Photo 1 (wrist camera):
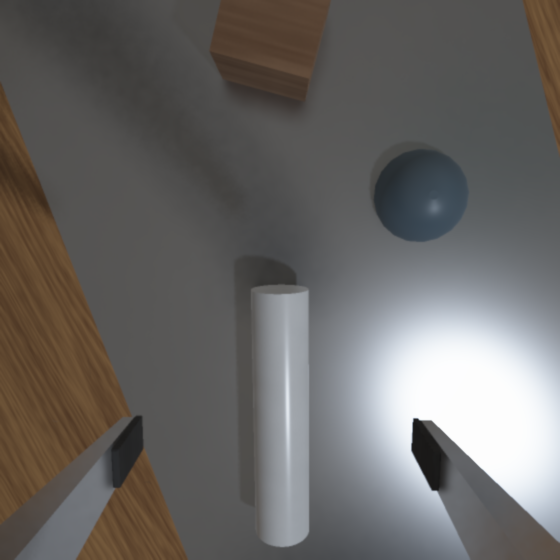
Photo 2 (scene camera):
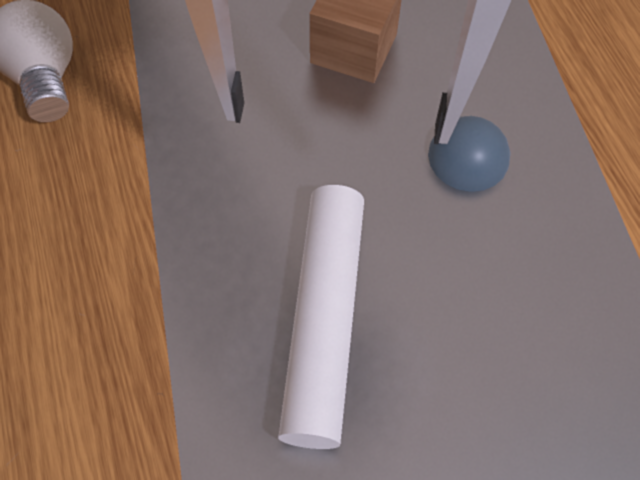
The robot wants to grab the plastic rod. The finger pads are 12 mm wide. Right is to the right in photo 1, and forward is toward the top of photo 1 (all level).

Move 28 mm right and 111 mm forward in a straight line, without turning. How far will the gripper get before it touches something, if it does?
All the way
